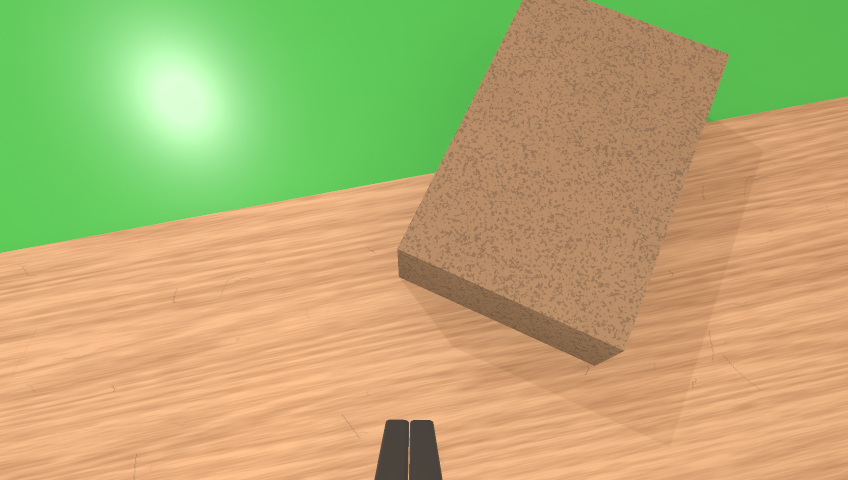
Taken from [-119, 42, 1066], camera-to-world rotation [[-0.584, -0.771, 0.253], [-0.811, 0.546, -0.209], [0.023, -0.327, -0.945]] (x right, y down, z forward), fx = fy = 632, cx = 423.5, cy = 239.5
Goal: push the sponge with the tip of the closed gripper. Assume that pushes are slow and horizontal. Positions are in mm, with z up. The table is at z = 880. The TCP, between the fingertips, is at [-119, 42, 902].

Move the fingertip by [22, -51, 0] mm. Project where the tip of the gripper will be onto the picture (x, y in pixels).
[517, 273]

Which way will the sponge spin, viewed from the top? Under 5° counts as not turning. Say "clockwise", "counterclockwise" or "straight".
straight
